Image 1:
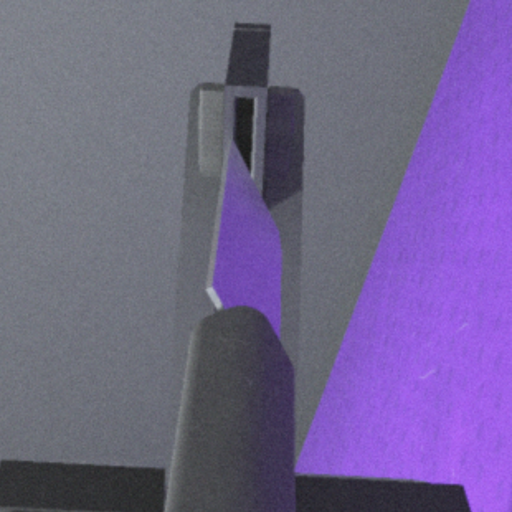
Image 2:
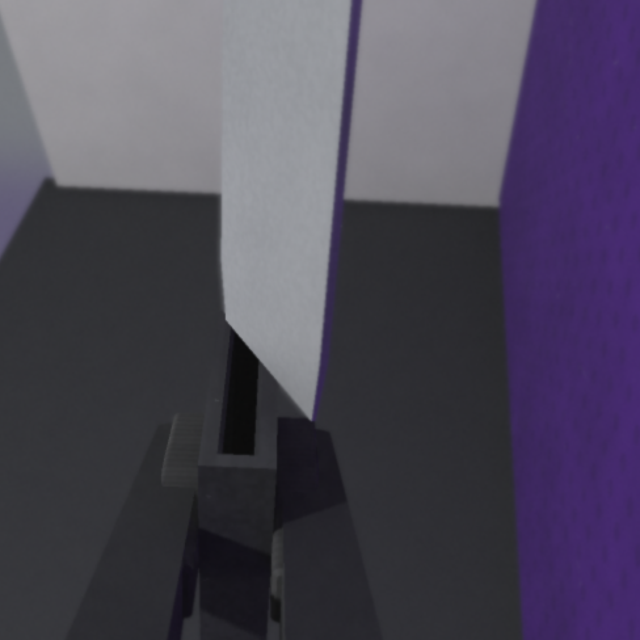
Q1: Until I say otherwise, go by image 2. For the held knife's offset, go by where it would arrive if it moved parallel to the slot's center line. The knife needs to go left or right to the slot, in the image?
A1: Left
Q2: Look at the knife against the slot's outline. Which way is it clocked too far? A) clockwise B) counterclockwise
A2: B
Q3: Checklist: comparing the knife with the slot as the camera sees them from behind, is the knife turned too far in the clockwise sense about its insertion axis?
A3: No
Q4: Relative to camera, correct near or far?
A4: Far
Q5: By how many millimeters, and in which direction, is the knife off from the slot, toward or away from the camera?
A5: 3 mm toward the camera
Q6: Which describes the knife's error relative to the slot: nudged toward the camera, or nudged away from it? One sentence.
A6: It's nudged toward the camera.
